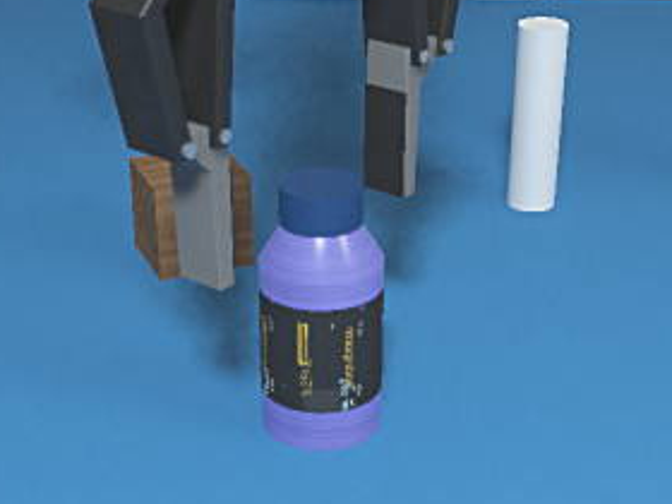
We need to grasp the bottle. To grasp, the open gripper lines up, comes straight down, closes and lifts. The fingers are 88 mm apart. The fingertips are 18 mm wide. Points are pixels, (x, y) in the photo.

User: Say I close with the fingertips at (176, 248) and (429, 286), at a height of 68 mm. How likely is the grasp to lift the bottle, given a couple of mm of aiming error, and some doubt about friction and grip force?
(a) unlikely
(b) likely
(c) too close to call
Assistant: a
